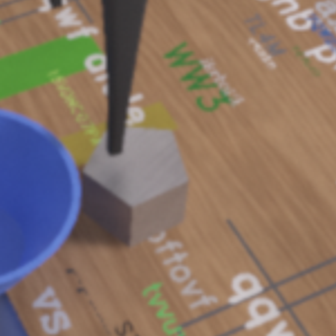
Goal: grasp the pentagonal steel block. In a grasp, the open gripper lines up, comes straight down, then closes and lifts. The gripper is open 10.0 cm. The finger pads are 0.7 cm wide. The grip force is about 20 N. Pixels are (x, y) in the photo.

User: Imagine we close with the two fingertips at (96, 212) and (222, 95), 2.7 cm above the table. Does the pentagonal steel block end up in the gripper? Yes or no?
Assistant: Yes
